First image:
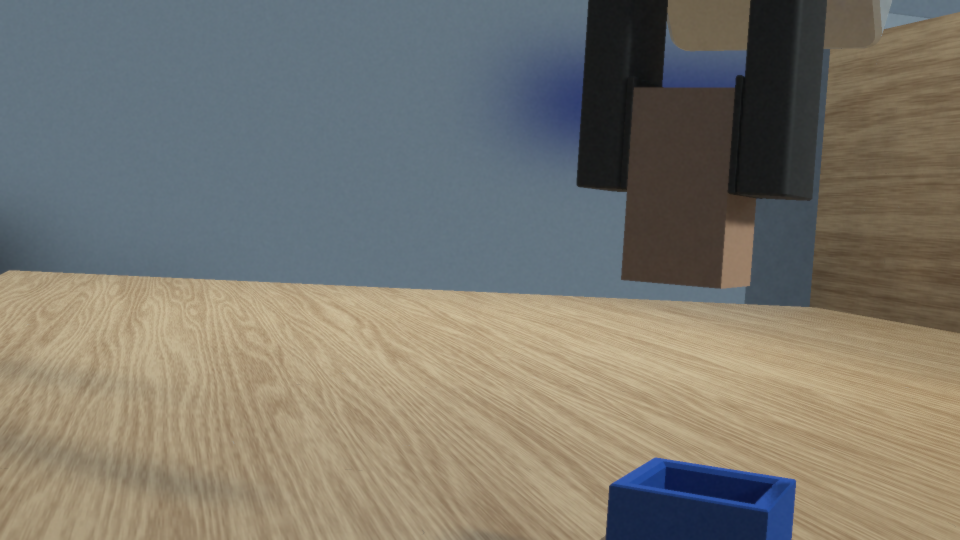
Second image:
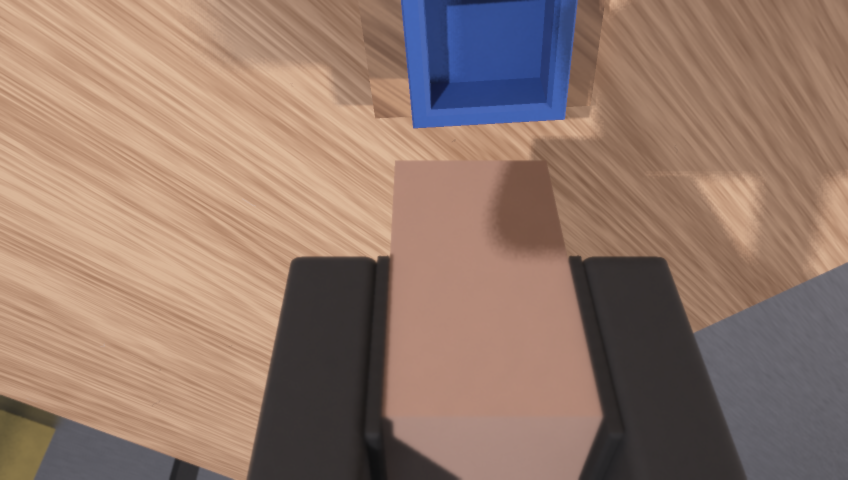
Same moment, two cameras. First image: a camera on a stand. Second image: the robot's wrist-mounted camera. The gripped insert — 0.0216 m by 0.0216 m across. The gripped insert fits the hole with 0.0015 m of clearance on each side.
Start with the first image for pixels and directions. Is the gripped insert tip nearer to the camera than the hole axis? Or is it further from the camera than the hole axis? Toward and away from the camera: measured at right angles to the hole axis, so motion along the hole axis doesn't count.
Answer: Nearer

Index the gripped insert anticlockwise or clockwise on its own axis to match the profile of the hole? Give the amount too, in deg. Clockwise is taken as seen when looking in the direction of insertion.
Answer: Anticlockwise, 3.8 deg

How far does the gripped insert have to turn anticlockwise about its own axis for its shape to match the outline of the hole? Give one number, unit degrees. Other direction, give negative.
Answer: 3.8

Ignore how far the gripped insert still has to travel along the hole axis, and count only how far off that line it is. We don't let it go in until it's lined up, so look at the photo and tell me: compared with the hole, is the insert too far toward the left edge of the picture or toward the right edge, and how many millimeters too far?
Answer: Toward the left edge, 7.2 mm

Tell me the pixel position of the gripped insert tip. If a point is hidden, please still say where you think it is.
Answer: (686, 283)

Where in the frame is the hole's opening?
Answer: (706, 481)

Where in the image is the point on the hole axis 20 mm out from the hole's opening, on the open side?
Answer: (713, 389)

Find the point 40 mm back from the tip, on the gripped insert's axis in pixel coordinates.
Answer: (699, 95)

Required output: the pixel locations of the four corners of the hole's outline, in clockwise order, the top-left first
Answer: (634, 482), (666, 462), (774, 479), (751, 502)

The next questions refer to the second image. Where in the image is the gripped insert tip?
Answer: (467, 215)

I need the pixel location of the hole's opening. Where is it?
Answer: (489, 56)

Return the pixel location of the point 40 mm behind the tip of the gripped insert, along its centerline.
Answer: (484, 463)

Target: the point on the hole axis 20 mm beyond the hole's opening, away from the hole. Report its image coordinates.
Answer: (497, 113)

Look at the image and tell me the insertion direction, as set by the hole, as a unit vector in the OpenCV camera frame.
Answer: [0.00, -0.71, 0.71]

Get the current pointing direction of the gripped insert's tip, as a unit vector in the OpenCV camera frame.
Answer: [0.00, -0.71, 0.71]

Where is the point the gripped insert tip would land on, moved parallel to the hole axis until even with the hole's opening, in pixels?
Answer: (455, 72)

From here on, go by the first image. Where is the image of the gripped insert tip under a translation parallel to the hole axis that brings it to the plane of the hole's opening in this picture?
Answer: (671, 479)
